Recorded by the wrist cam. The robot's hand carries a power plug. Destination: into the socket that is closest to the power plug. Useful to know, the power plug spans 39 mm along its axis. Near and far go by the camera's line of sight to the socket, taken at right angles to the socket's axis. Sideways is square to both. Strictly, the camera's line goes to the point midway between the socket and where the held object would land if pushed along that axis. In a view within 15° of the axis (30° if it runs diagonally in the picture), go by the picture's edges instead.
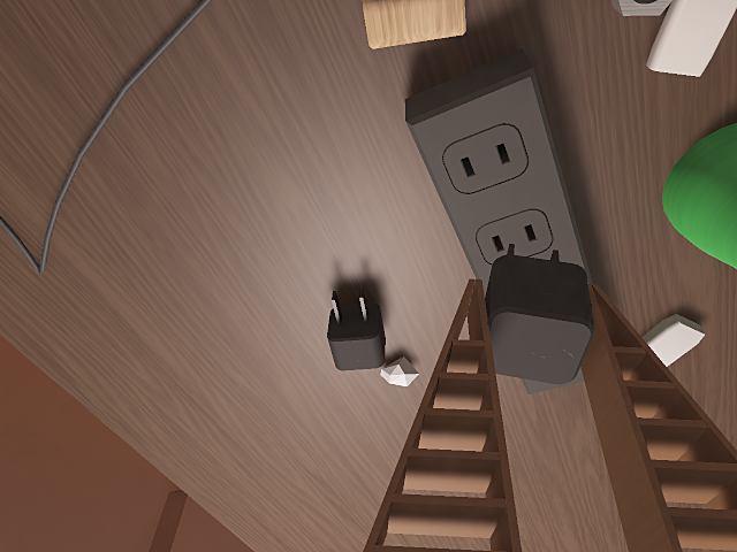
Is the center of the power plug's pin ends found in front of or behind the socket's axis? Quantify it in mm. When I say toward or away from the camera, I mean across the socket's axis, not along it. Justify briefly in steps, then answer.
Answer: Leading end at (531, 254), socket at (485, 160)
Gap along the axis ≈ 42.3 mm
Pushed straight in, it lands at (509, 182)
Its miss has a component of 28.2 px away from the viewer
Scale that way ≈ 2.43 px/mm
Offset = 28.2 / 2.43 = 11.6 mm
Answer: 11.6 mm behind
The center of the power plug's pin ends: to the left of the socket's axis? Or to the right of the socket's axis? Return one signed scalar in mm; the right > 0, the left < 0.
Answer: 5.7
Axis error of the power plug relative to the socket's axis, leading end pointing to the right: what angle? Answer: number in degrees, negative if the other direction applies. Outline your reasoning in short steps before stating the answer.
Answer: Leading end at (531, 254)
30 mm back along its center line: (533, 324)
If it were straight, that would be at (553, 325)
The difference has a component of 19.2 px to the left
At about 4.03 px/mm, that's 19.2 / 4.03 = 4.8 mm
Its tail end leans asin(4.8 / 30) = 9° that way, so its leading end points to the right
Answer: 9
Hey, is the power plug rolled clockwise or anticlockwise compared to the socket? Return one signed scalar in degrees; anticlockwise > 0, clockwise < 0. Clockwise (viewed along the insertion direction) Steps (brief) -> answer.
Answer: Across its leading end, its midline runs from (507, 251) to (555, 258)
Matched to the socket, that would run from (507, 259) to (555, 249)
So it's rolled about 27° clockwise
Answer: -27
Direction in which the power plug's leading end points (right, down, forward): [0.21, -0.63, 0.75]
